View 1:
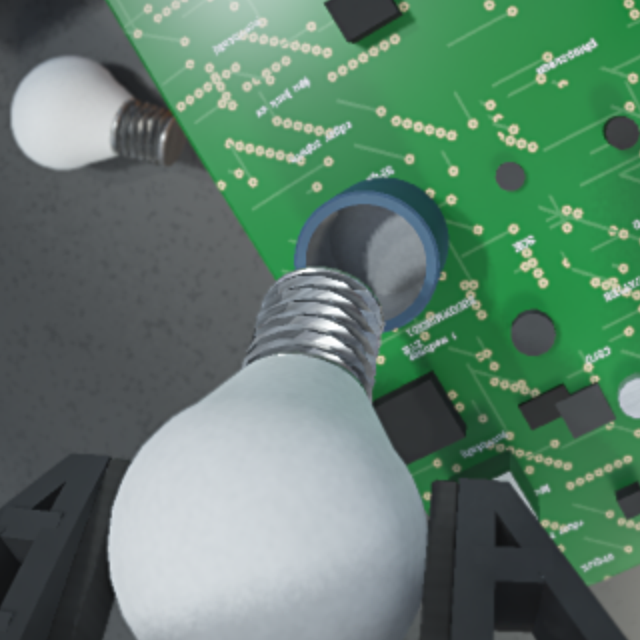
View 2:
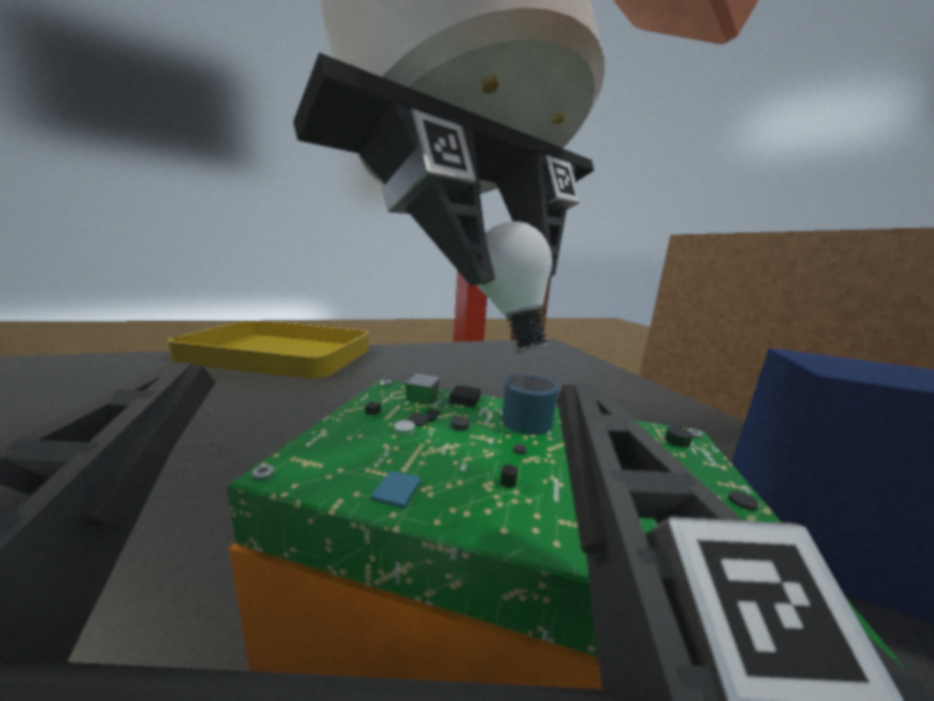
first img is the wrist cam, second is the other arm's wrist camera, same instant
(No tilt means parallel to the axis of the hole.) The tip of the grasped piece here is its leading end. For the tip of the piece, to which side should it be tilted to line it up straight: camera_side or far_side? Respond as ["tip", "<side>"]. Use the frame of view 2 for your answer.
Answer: ["tip", "far_side"]
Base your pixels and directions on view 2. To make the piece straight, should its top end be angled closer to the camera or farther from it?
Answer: It should be angled closer to the camera.
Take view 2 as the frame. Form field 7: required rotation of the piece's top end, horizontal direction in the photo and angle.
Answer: Right, 21°
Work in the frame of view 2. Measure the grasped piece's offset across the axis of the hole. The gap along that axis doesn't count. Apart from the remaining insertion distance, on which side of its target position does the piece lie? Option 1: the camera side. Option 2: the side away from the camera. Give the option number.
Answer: 2
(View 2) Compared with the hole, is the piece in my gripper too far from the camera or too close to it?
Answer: It's too far from the camera.
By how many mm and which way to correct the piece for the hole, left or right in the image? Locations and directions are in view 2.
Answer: 1.0 mm right
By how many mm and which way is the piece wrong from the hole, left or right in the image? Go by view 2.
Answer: 1.0 mm left
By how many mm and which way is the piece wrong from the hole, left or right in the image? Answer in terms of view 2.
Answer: 1.0 mm left
